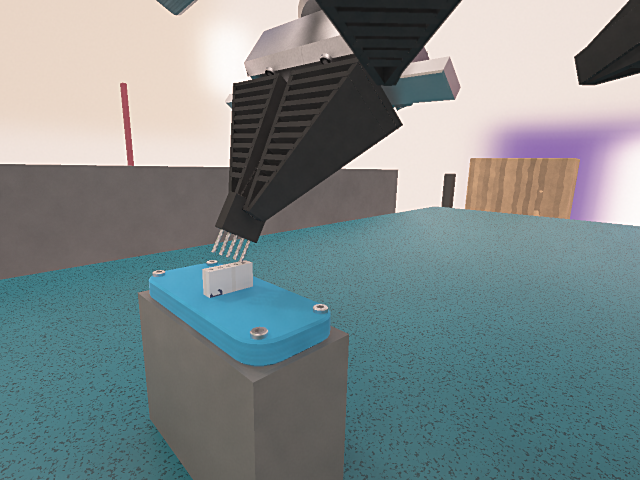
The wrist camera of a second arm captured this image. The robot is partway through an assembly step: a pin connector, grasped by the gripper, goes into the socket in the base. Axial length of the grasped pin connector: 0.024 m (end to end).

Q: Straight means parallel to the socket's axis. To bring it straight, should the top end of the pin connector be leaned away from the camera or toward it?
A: Lean it 12 degrees toward the camera.
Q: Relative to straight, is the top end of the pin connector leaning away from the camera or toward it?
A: It leans 12 degrees away from the camera.
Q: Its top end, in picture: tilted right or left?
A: right
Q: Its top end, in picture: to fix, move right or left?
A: left
